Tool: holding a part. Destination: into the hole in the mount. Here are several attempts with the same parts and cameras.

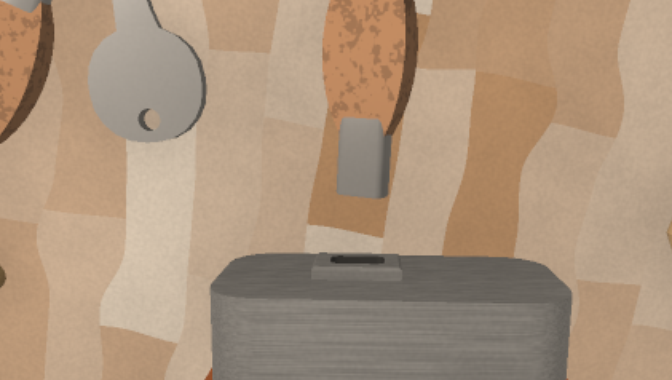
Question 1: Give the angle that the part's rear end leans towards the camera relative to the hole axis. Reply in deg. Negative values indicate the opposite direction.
0
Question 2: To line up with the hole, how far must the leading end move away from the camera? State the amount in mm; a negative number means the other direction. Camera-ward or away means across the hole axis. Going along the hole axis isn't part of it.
-5.7
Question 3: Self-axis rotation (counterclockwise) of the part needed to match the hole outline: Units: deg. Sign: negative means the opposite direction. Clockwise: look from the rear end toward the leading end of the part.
+21
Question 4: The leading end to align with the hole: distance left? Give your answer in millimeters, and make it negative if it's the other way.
+0.6
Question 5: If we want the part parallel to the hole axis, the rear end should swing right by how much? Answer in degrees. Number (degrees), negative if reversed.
-2

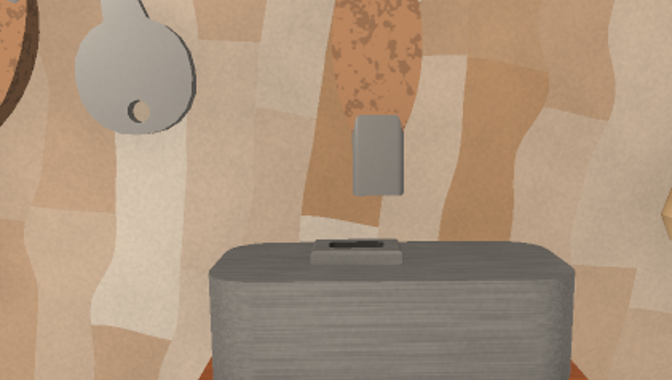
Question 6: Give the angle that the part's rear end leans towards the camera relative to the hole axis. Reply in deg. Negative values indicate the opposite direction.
-3
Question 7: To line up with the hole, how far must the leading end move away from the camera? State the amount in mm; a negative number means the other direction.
-3.7
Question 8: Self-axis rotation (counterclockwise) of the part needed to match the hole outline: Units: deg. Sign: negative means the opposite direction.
+2
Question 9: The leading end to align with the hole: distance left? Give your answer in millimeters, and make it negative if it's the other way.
+3.4
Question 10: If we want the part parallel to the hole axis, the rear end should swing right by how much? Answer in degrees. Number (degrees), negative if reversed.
0

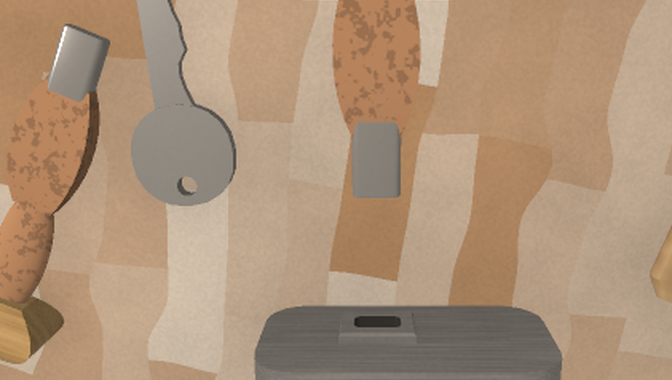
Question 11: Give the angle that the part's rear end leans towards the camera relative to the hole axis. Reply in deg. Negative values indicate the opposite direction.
0
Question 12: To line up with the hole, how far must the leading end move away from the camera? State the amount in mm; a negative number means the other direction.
+3.1
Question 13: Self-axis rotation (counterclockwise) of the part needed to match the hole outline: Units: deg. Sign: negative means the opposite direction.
0
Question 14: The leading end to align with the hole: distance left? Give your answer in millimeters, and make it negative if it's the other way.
-0.2
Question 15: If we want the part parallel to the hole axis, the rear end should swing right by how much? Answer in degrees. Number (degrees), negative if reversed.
0

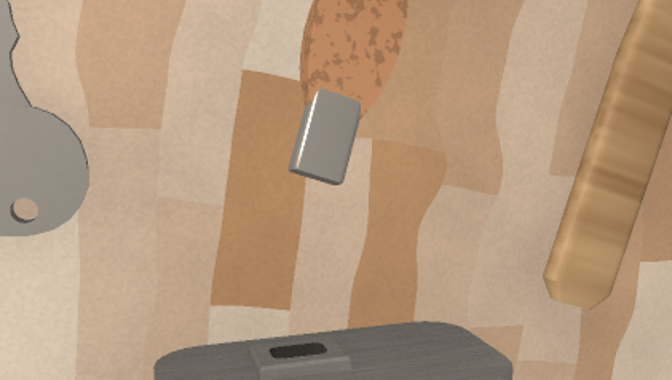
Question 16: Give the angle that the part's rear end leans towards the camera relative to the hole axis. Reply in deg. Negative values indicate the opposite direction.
-15
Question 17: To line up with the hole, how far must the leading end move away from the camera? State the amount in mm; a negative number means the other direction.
-0.7
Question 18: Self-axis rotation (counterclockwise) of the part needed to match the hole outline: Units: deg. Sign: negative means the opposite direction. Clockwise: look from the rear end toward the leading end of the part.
+1
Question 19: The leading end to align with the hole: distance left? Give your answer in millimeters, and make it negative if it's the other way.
+3.0
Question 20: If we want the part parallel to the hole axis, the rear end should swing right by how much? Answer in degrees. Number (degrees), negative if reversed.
-16

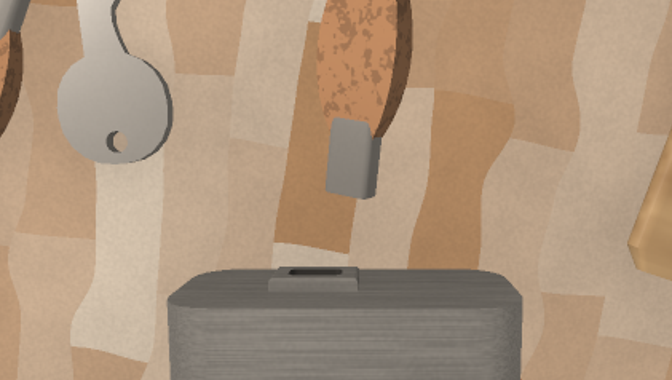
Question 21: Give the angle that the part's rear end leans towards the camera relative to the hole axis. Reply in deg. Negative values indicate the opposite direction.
+7
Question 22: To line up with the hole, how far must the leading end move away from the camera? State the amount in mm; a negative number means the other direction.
-5.7
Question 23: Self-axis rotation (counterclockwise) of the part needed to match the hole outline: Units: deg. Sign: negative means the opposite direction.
+26
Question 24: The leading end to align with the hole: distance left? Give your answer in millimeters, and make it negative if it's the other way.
+5.7
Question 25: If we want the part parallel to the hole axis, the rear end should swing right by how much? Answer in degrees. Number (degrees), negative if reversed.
-6

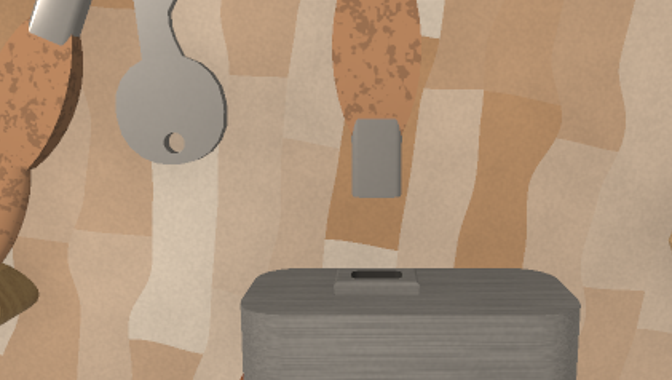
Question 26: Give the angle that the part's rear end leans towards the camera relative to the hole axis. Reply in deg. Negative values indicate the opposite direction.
0
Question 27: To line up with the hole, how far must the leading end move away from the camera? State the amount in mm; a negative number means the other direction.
0.0
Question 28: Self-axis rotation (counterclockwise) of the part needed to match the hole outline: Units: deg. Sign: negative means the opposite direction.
0
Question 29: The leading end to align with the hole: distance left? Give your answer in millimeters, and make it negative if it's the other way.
0.0
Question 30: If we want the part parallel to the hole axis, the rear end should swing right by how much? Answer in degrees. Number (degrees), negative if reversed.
0

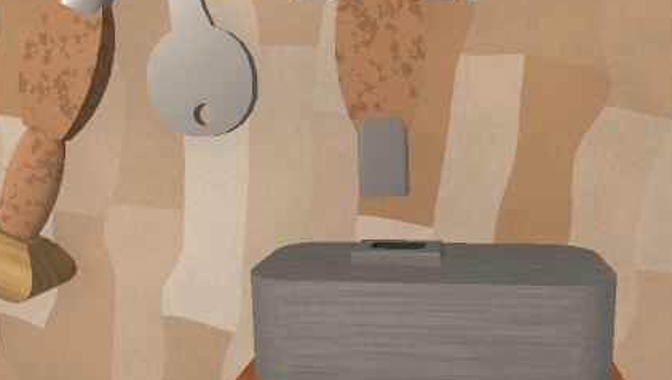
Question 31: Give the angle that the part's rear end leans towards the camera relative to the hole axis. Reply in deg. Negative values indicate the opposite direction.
-1
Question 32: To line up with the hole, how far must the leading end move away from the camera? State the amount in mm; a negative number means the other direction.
-4.2
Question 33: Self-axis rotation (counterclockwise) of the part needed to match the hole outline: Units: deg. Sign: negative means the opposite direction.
-7
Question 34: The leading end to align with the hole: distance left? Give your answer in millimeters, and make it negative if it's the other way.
-2.1
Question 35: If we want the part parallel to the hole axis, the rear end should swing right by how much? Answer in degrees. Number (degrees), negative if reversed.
+1

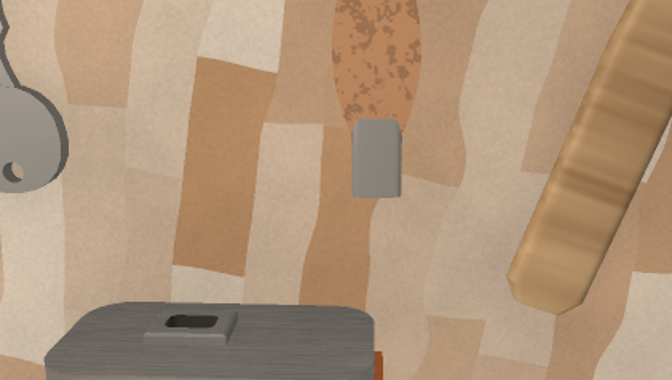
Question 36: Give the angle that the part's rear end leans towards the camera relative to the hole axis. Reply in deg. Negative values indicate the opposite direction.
-6
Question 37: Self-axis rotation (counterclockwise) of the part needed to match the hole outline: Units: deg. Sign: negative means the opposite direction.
0
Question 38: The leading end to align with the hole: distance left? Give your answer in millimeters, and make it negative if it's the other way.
+30.8
